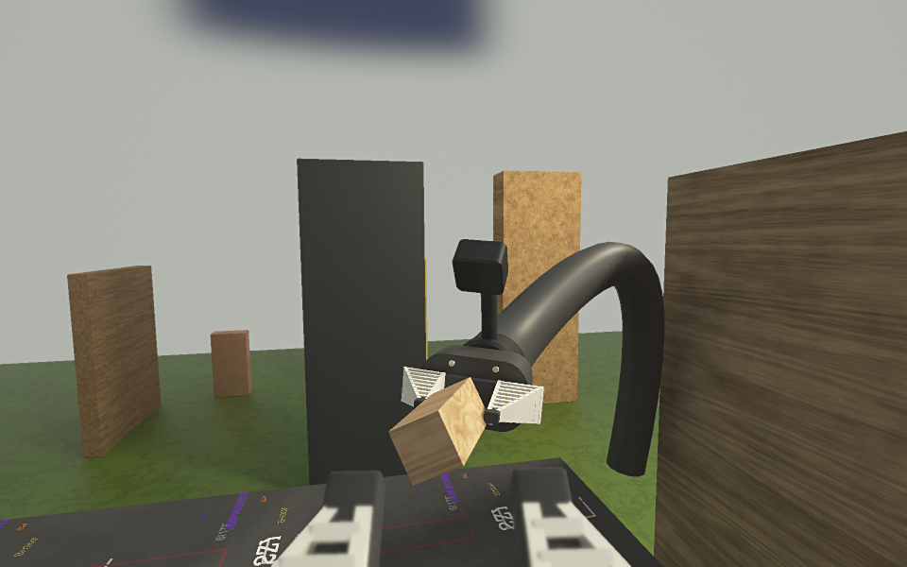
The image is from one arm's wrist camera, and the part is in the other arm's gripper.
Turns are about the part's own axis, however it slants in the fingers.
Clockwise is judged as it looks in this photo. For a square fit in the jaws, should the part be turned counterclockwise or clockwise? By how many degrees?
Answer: clockwise, 31.1°
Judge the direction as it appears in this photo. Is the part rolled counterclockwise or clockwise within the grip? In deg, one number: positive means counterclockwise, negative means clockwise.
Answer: +31.1
